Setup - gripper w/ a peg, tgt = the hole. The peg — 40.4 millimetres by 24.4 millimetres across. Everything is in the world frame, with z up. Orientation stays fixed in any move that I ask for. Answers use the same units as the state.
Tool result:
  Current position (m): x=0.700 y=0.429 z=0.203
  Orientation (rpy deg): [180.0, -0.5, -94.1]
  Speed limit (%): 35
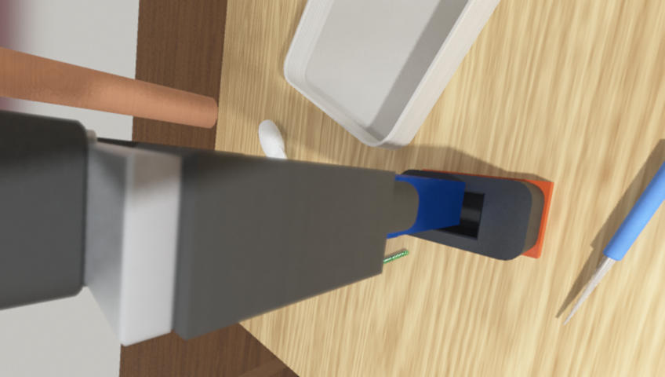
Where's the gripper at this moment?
x=0.700 y=0.429 z=0.203

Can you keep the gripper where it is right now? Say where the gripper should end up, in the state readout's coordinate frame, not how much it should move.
x=0.700 y=0.429 z=0.203
